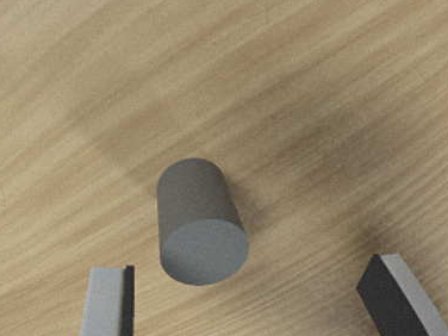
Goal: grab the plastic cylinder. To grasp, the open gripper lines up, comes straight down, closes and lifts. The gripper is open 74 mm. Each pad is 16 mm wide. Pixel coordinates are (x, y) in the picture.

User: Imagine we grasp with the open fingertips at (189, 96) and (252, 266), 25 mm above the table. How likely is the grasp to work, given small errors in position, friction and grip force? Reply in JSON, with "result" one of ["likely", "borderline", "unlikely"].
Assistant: {"result": "borderline"}
